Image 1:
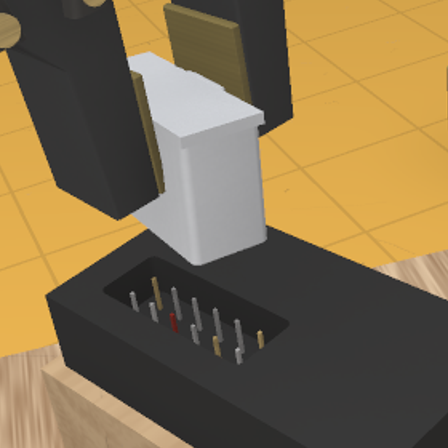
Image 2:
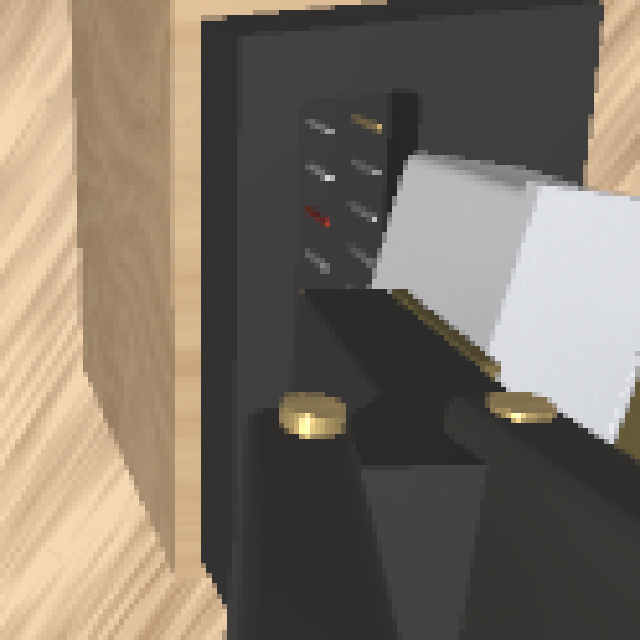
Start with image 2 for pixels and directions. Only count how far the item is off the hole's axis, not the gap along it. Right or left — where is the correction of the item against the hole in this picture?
Right

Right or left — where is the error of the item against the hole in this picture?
Left

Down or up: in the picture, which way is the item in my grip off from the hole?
down

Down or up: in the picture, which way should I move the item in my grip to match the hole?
up

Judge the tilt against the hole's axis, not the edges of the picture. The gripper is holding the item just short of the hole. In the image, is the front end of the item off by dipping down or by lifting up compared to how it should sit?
down

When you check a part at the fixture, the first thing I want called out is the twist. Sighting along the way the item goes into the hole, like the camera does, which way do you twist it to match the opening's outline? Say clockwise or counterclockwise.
counterclockwise

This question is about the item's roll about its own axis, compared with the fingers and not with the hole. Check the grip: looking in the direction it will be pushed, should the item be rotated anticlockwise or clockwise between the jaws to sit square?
It should be rotated anticlockwise between the jaws.

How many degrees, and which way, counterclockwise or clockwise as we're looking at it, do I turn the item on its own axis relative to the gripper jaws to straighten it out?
10 degrees counterclockwise

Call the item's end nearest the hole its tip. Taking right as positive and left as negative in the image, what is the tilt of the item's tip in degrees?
-6°

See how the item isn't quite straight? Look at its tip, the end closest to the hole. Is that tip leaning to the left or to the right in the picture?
Left
